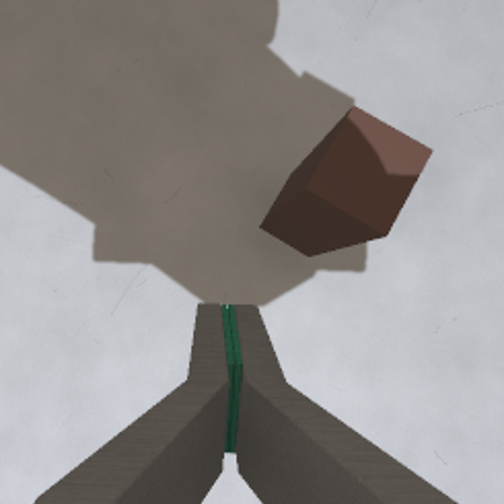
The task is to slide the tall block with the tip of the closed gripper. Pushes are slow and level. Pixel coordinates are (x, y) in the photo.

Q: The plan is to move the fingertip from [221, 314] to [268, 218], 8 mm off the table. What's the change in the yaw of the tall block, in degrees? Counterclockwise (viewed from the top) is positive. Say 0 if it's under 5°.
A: -25
